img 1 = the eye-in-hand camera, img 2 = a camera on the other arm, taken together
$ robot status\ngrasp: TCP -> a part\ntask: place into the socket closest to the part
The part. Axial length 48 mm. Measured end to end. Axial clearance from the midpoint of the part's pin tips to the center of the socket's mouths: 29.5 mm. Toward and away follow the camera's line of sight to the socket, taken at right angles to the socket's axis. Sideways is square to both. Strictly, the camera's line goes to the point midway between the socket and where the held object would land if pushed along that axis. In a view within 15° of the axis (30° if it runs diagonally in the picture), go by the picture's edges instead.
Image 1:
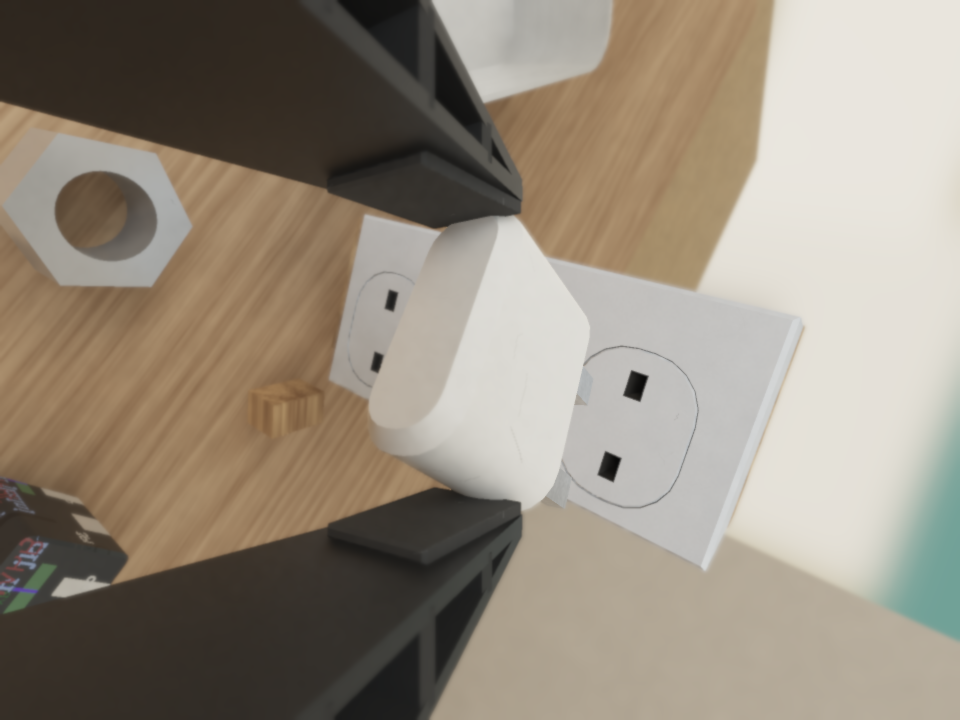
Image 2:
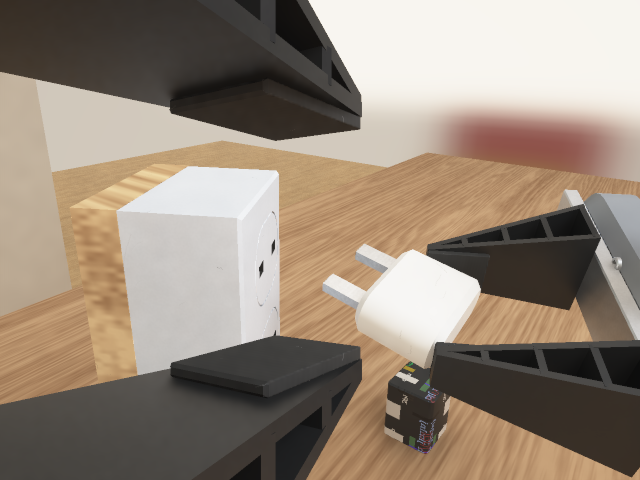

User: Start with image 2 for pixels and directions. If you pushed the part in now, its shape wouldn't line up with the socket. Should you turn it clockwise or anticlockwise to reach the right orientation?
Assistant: Turn it clockwise.
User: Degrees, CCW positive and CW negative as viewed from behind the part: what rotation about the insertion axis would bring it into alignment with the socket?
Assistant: -18°
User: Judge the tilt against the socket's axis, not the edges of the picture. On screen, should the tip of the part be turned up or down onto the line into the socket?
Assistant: down
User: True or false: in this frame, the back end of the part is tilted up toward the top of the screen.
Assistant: False
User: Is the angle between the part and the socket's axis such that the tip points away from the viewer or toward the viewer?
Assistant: away
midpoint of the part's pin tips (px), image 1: (572, 440)
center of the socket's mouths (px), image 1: (622, 426)
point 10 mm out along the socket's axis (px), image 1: (609, 431)
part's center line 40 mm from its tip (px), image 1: (466, 340)
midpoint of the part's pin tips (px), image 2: (343, 265)
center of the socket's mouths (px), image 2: (267, 257)
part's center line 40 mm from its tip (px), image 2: (438, 315)
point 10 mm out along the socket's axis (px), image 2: (293, 259)
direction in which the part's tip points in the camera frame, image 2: [-0.81, -0.41, 0.42]
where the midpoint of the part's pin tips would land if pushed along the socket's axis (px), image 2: (267, 260)
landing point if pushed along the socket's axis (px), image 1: (617, 424)
